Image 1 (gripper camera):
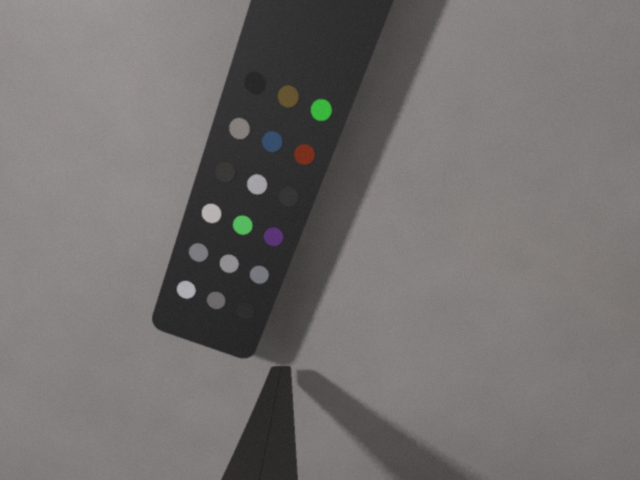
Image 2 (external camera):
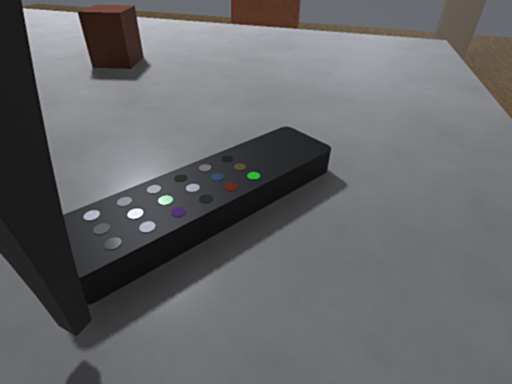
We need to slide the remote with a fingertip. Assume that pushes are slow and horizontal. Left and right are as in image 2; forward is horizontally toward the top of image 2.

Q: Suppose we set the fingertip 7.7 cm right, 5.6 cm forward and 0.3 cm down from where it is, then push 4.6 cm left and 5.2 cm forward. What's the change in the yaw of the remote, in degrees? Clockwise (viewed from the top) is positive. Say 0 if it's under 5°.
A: -33
